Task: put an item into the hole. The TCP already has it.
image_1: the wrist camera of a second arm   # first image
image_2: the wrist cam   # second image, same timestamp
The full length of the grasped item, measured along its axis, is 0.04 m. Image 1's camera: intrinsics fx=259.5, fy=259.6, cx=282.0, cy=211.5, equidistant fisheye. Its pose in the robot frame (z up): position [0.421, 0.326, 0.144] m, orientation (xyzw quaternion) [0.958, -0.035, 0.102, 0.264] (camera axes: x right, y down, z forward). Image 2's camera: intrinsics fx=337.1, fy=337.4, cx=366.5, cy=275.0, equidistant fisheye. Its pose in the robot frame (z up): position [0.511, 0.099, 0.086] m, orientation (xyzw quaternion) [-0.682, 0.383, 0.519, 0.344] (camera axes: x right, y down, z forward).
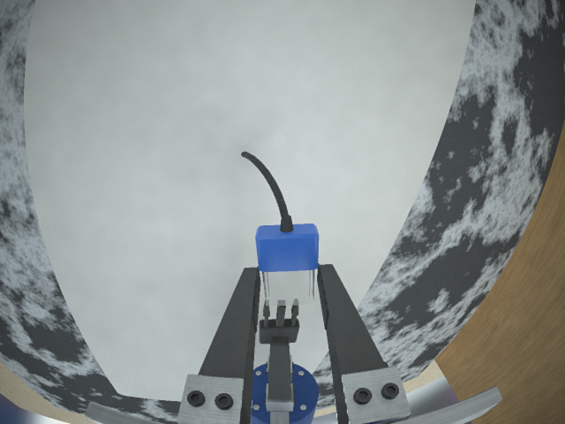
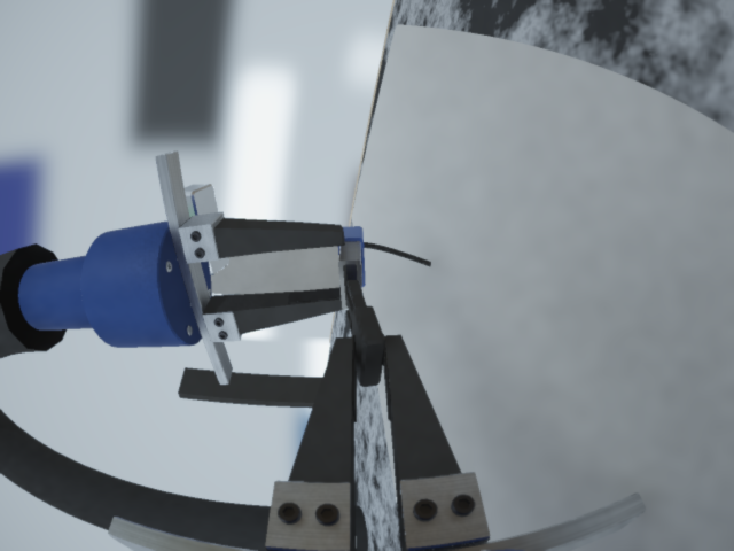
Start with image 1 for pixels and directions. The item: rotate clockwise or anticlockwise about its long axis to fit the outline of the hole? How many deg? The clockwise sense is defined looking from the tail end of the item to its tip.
Anticlockwise, 5°
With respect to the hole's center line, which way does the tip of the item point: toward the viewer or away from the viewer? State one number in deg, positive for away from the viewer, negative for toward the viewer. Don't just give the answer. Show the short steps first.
Tip at (281, 302)
30 mm back along its center line: (278, 331)
If it were straight, that would be at (284, 338)
The difference has a component of 7.0 px away from the viewer
At about 1.24 px/mm, that's 7.0 / 1.24 = 5.6 mm
Its tail end leans asin(5.6 / 30) = 11° that way, so its tip points toward the viewer
=> -11
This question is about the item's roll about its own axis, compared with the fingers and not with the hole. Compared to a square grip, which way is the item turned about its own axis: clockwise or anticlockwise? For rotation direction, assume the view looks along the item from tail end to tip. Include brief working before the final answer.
Across its tip, its midline runs from (265, 303) to (298, 302)
Square in the fingers, that would run from (265, 301) to (298, 303)
So it's rolled about 6° clockwise
=> Clockwise
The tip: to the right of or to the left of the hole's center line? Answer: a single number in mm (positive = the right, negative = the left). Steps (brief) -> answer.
Tip at (281, 302), hole at (289, 299)
Gap along the axis ≈ 2.3 mm
Pushed straight in, it lands at (281, 299)
Its miss has a component of 7.9 px to the left
Scale that way ≈ 1.96 px/mm
Offset = 7.9 / 1.96 = 4.0 mm
=> -4.0
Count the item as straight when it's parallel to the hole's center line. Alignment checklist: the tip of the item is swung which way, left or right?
right
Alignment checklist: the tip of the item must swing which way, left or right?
left
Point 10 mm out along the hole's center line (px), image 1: (290, 312)
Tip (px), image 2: (351, 297)
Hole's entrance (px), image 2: (351, 286)
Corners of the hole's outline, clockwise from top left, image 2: (342, 264), (356, 264), (359, 306), (346, 306)
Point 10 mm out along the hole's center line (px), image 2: (350, 298)
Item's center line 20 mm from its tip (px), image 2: (360, 327)
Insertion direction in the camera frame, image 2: [-0.02, -0.45, 0.89]
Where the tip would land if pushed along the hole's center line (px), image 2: (351, 294)
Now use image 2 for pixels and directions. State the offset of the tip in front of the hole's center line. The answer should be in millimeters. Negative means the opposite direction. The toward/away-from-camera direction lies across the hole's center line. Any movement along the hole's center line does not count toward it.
-4.0
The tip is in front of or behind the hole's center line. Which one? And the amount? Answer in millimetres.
Behind, 4.0 mm
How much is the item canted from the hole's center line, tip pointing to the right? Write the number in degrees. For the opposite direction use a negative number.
-11
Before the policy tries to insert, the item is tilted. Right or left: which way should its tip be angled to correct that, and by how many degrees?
Right, 11 degrees
